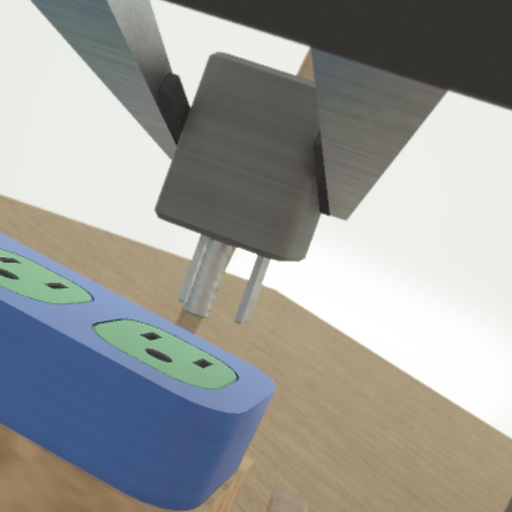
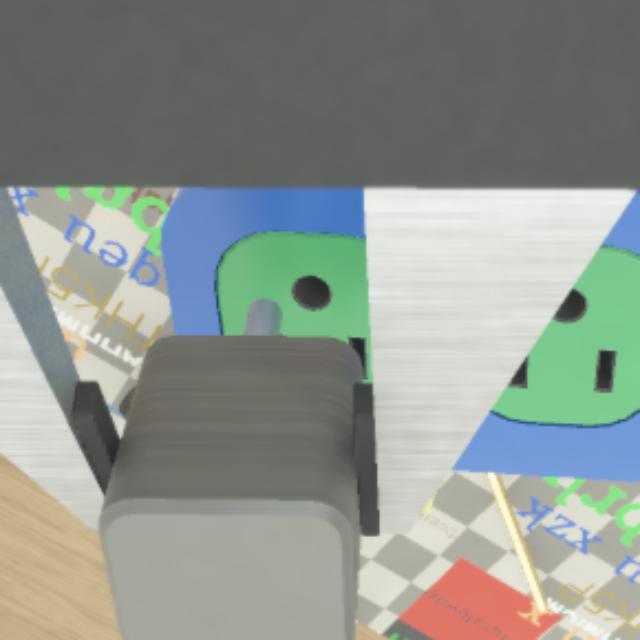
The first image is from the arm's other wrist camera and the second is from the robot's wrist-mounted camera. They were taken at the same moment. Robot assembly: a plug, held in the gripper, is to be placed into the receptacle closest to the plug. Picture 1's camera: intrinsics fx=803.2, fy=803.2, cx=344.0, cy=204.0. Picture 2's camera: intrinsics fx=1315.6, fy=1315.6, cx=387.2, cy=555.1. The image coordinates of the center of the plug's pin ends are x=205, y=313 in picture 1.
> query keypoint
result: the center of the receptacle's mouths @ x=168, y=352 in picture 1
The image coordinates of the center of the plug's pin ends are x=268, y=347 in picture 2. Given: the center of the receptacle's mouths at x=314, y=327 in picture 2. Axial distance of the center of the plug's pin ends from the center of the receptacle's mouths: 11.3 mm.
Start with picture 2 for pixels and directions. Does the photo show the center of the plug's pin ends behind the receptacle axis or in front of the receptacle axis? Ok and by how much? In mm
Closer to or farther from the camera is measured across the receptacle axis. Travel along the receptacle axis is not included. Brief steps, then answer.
Picture 2: tip at x=268, y=347, receptacle at x=314, y=327
Picture 1: tip at x=205, y=313, receptacle at x=168, y=352
Let g be the gap along the axis, d the offset away from picture 2's camera, and s the offset to the right in picture 2
s ≈ -5.3 mm
In picture 2 it looks 4.7 mm out along the axis: 0.58 g + 0.82 d + 0.02 s = 4.7
In picture 1 it looks 9.9 mm out along the axis: 0.97 g + 0.19 d + 0.14 s = 9.9
Solving: g = 11.4 mm, d = -2.2 mm
So: 2.2 mm in front
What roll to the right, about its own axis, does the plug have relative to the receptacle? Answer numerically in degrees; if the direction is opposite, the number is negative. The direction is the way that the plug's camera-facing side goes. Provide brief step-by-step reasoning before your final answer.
Across its tip, its midline runs from x=218, y=347 to x=319, y=347
Matched to the receptacle, that would run from x=218, y=348 to x=318, y=346
So it's rolled about 1° to the right
So: 1
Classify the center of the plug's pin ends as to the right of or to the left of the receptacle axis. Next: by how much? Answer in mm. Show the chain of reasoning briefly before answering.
Tip at x=268, y=347, receptacle at x=314, y=327
Gap along the axis ≈ 11.3 mm
Pushed straight in, it lands at x=283, y=303
Its miss has a component of 36.4 px to the left
Scale that way ≈ 6.82 px/mm
Offset = 36.4 / 6.82 = 5.3 mm
So: 5.3 mm left
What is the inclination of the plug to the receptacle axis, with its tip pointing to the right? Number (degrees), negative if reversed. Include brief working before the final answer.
Tip at x=268, y=347
30 mm back along its center line: x=247, y=483
If it were straight, that would be at x=220, y=484
The difference has a component of 25.0 px to the right
At about 8.13 px/mm, that's 25.0 / 8.13 = 3.1 mm
Its rear end leans asin(3.1 / 30) = 6° that way, so its tip points to the left
So: -6
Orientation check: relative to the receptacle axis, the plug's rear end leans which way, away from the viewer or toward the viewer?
toward
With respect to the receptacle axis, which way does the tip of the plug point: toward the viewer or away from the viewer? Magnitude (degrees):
3° away
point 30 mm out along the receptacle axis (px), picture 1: x=232, y=221
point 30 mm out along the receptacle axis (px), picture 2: x=275, y=453
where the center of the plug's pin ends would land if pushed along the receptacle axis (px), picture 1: x=180, y=363
